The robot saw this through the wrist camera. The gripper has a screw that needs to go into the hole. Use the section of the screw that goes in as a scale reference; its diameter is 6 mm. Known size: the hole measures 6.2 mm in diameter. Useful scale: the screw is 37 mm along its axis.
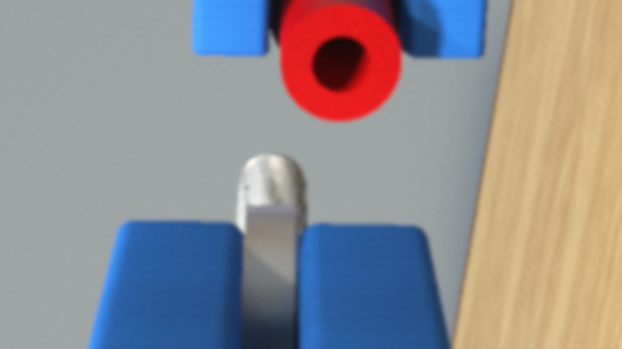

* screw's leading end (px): (273, 182)
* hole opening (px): (340, 64)
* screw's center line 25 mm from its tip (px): (270, 320)
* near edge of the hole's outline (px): (340, 35)
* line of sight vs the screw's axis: 24°
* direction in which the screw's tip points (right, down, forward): [0.04, -0.51, 0.86]
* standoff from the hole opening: 27 mm
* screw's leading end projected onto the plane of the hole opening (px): (275, 81)
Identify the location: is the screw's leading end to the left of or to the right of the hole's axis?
left
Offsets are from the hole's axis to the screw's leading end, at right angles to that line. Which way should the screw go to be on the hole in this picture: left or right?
right
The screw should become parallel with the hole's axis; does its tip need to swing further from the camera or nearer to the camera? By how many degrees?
0°
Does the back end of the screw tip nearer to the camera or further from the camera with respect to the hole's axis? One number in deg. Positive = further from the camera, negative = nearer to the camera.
0
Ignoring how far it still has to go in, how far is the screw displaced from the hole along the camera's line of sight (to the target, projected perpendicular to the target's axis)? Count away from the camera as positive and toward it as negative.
+1 mm
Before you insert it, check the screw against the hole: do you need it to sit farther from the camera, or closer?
Closer
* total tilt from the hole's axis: 0°
